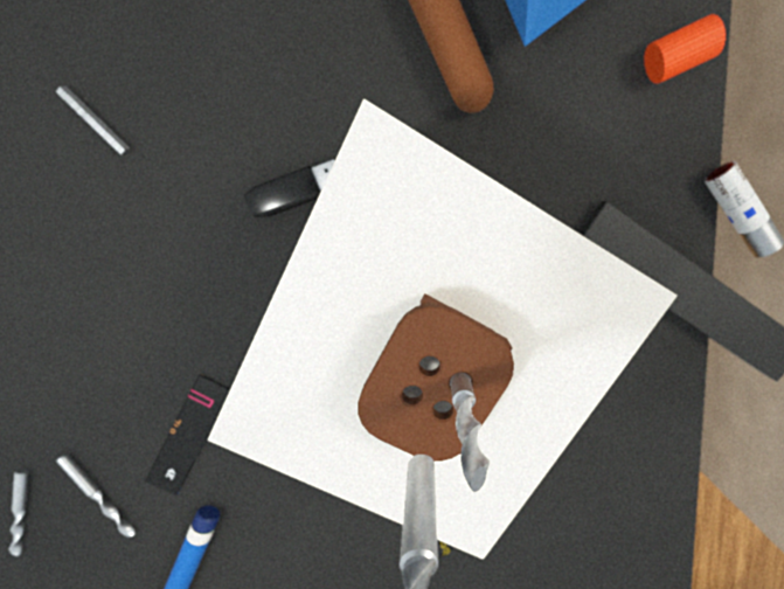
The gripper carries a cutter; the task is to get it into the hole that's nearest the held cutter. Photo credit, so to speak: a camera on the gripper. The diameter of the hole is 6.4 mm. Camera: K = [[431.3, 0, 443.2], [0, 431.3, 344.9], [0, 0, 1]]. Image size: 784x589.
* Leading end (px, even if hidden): (421, 464)
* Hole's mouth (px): (412, 396)
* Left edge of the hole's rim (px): (401, 395)
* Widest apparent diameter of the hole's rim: 21 px
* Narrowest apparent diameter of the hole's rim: 19 px
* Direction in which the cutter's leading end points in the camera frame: [-0.04, -0.32, 0.95]
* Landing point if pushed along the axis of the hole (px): (422, 395)
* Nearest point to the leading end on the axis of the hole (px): (407, 465)
